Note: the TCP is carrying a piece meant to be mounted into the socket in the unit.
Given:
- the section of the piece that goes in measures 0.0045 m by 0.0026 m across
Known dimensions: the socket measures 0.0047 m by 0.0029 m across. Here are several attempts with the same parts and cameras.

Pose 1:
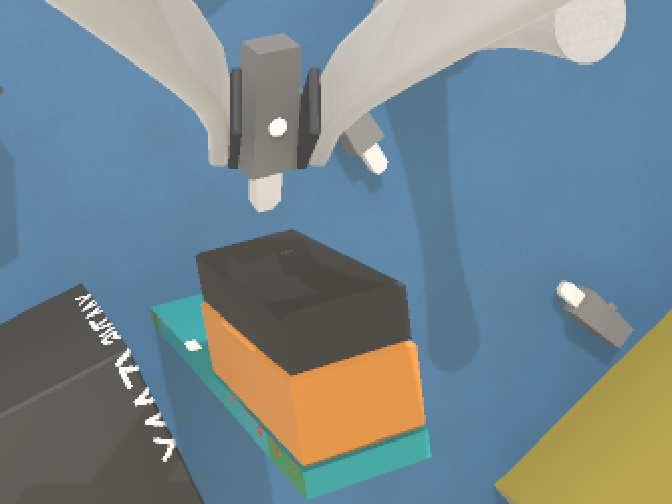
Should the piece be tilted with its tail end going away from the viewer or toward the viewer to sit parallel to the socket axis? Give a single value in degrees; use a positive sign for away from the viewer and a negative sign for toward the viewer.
+20

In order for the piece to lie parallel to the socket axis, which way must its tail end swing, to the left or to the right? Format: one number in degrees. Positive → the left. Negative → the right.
+10

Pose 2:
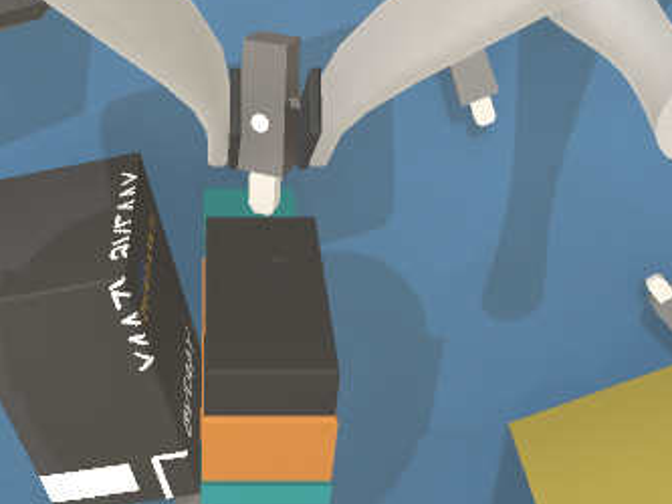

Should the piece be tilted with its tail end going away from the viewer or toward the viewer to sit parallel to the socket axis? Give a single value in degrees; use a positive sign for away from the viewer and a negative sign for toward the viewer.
-7

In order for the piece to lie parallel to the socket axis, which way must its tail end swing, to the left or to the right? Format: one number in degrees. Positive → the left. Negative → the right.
0

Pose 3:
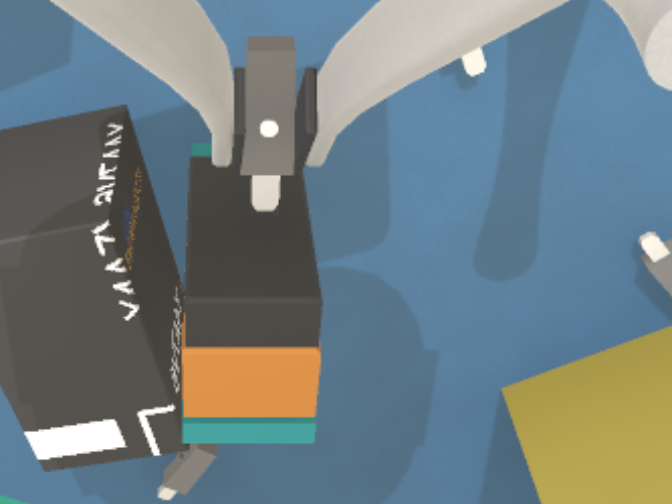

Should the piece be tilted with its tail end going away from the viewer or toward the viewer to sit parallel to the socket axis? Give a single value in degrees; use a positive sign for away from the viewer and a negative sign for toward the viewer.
0

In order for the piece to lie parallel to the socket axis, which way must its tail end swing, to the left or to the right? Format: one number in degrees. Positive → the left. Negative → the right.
0

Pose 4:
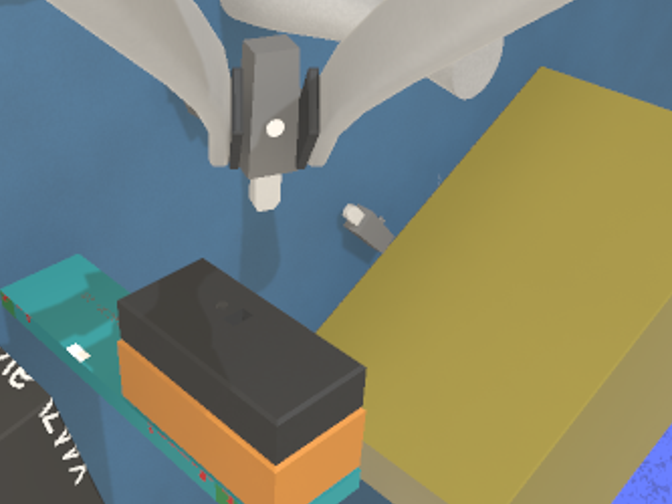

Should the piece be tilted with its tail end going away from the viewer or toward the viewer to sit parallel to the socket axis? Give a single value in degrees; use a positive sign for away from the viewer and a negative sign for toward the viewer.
+1

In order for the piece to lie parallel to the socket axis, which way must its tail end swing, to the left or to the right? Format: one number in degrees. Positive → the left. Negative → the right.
+1

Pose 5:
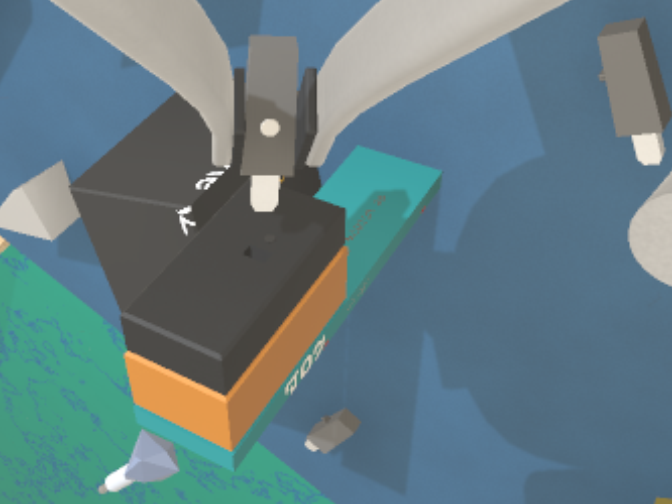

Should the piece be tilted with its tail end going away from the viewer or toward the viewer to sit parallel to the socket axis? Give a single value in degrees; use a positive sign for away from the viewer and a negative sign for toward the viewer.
-8

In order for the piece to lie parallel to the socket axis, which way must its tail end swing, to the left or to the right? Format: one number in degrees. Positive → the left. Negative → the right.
+5

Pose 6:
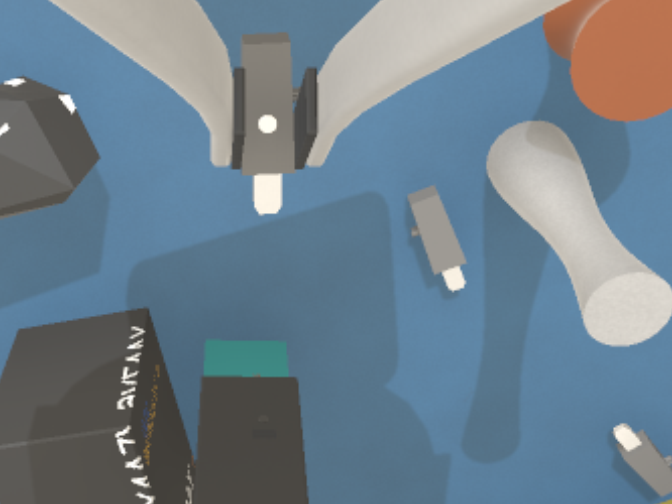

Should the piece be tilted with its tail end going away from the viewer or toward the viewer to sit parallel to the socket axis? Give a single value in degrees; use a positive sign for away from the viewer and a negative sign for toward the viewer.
0

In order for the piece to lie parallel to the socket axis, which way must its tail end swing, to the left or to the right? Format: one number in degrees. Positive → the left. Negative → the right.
-3

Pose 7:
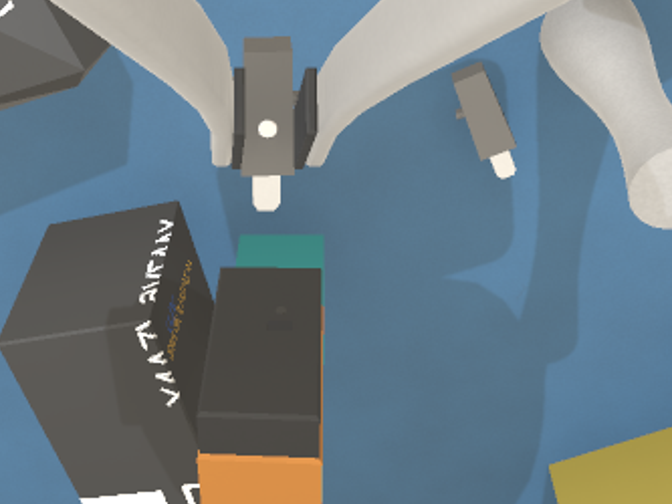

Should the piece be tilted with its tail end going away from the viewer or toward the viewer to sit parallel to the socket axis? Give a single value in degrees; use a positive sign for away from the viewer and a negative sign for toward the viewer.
+2

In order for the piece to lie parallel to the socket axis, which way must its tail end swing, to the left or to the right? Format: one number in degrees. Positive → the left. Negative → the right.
+2

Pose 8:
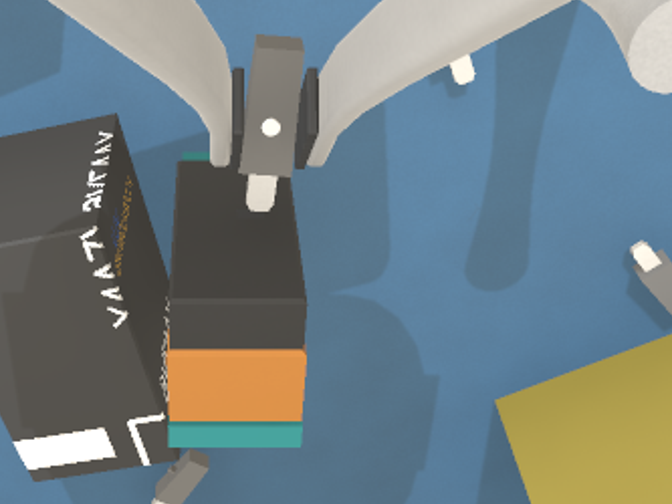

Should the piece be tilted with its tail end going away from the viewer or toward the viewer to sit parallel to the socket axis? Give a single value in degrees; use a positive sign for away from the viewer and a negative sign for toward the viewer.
-1

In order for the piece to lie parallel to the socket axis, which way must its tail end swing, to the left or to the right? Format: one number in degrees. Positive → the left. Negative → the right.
+4
